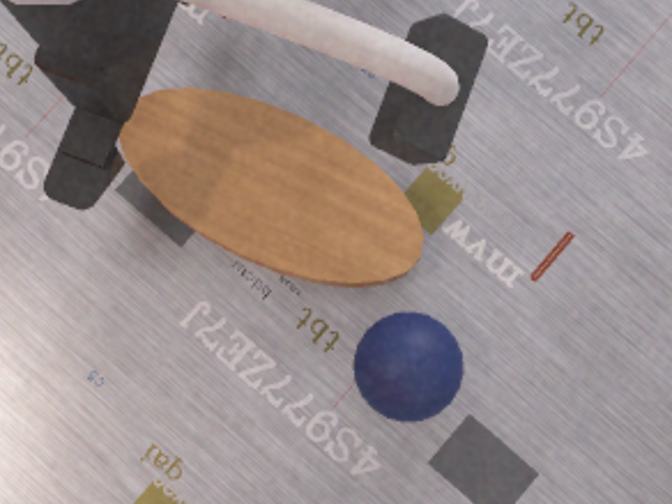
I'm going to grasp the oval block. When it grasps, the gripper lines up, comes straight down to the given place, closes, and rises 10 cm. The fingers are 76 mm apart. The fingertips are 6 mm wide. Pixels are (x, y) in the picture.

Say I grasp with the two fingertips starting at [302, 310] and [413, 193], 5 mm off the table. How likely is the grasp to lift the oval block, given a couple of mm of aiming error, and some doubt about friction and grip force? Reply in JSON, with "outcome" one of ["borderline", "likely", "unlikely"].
{"outcome": "borderline"}
